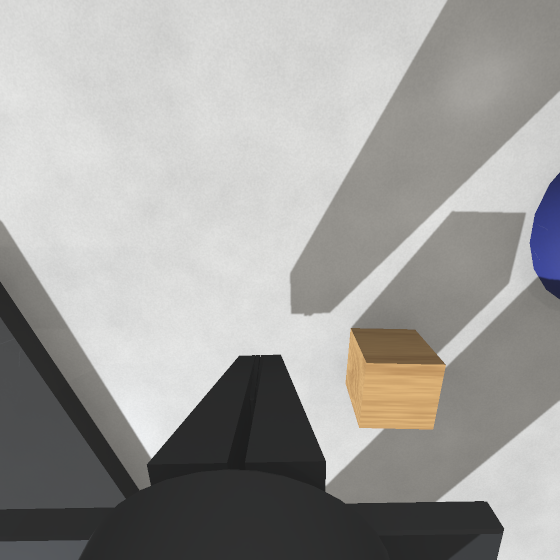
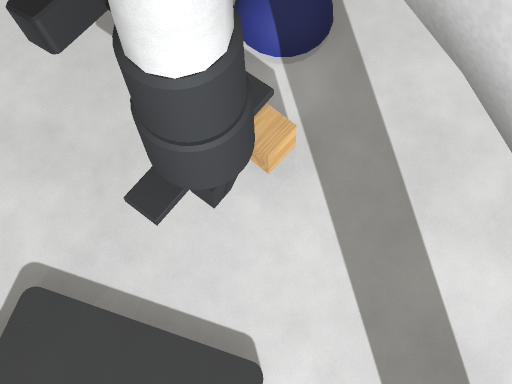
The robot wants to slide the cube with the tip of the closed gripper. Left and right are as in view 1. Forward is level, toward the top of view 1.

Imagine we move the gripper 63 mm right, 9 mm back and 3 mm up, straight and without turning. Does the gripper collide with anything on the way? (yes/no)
yes

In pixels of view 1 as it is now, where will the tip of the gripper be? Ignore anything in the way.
(428, 400)

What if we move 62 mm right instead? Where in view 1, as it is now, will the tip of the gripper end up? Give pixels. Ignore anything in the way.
(425, 374)
